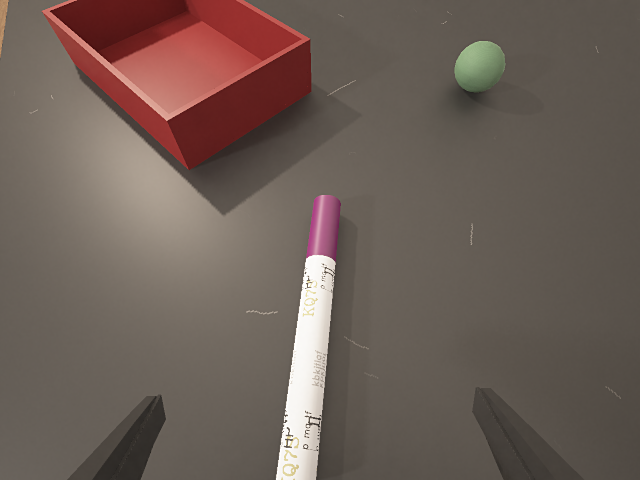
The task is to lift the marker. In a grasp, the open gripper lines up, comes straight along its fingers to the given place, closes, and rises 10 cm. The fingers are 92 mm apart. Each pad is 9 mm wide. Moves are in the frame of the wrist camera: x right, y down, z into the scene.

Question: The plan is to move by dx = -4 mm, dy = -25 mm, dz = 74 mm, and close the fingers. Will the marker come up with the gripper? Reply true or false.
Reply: false

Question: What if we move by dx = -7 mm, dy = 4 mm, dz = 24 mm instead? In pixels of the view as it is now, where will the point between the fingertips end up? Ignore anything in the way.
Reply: (300, 385)

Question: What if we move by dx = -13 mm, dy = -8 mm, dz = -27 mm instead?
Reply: (261, 419)

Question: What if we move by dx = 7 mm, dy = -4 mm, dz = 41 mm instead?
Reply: (336, 349)

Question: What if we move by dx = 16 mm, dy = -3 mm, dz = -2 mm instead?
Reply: (374, 395)

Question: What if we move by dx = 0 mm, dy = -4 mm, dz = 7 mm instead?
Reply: (319, 380)

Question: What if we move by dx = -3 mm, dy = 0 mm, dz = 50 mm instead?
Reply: (312, 351)

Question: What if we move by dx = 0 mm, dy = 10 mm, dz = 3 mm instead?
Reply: (319, 430)
